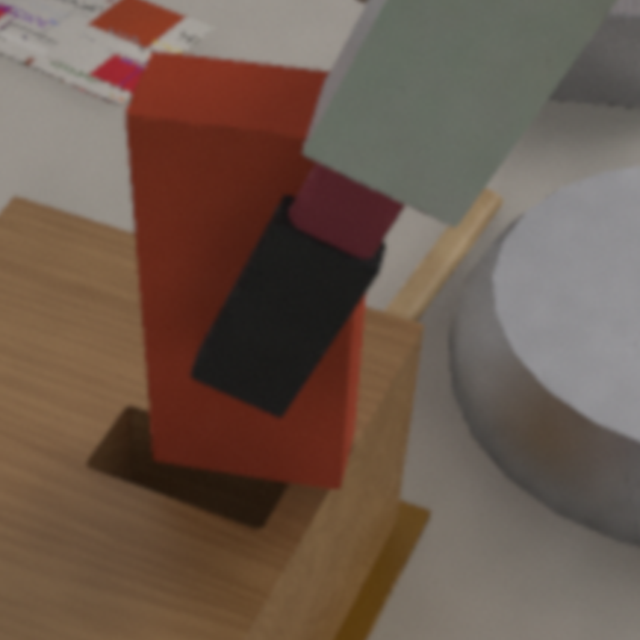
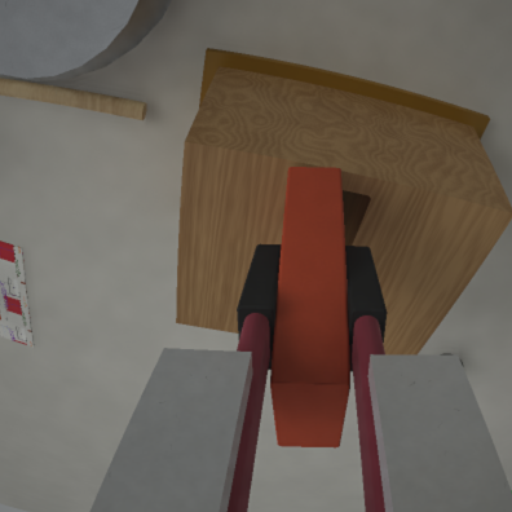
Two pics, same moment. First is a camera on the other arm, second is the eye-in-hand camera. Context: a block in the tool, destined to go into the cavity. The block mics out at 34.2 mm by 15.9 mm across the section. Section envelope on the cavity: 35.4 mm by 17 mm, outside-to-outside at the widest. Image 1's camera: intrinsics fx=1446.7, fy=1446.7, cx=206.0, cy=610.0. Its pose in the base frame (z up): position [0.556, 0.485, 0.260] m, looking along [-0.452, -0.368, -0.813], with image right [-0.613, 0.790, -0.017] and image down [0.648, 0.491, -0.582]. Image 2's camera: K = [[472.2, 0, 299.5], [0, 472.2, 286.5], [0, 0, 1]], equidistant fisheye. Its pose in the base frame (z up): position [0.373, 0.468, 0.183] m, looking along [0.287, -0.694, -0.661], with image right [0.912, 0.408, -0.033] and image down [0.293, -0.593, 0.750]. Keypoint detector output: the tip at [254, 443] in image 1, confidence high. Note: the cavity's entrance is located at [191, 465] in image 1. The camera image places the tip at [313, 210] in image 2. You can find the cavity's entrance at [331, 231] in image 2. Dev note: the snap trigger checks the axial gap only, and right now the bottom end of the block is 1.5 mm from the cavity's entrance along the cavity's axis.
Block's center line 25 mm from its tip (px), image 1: [254, 342]
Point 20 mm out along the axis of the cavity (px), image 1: [188, 386]
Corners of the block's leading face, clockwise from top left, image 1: [173, 398], [356, 426], [340, 492], [151, 461]
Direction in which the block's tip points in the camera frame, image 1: [0.03, 0.58, 0.81]
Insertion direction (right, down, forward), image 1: [0.02, 0.58, 0.81]
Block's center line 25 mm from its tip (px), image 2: [312, 266]
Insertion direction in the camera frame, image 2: [0.03, -0.75, 0.66]
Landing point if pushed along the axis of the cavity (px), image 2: [313, 207]
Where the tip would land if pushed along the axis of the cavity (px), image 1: [254, 449]
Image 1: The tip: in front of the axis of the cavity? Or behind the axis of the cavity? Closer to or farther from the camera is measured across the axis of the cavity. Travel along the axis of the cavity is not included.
Behind
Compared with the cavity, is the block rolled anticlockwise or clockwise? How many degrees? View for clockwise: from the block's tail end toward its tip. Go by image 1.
12.7° anticlockwise
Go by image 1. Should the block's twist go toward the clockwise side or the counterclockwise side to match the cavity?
clockwise
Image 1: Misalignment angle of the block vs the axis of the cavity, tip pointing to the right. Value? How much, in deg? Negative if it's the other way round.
+0.5
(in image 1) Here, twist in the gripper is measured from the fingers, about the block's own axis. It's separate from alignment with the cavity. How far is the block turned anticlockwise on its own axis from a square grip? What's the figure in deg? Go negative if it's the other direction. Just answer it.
0.0
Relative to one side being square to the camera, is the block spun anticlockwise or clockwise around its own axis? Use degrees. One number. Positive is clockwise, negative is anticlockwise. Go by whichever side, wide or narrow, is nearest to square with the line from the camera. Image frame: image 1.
+12.2
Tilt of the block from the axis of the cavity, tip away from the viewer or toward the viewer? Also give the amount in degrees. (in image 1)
0.1° toward
